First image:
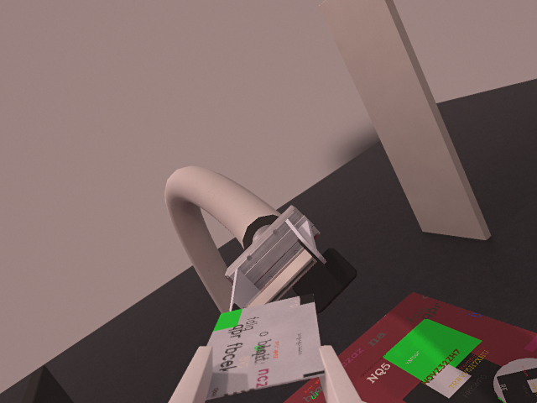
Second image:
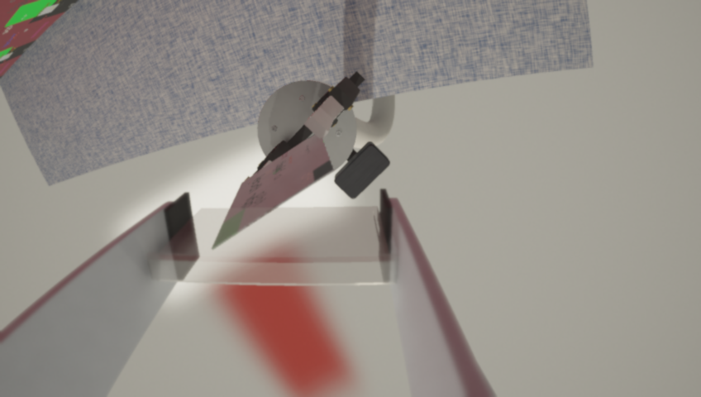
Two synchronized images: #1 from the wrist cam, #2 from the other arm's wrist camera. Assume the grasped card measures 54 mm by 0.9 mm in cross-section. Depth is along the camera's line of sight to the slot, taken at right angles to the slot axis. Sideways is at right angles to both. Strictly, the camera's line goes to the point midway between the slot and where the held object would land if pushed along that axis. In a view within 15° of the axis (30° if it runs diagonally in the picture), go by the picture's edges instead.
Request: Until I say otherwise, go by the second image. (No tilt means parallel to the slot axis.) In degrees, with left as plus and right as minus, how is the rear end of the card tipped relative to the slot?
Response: +6.2°
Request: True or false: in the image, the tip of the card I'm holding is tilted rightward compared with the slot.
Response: True
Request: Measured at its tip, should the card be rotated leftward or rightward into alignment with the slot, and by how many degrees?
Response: Leftward, 6.2°
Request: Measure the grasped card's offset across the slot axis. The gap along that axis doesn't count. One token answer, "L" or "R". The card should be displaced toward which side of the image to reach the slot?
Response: R
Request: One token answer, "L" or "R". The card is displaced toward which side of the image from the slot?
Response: L
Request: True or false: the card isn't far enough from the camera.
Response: False
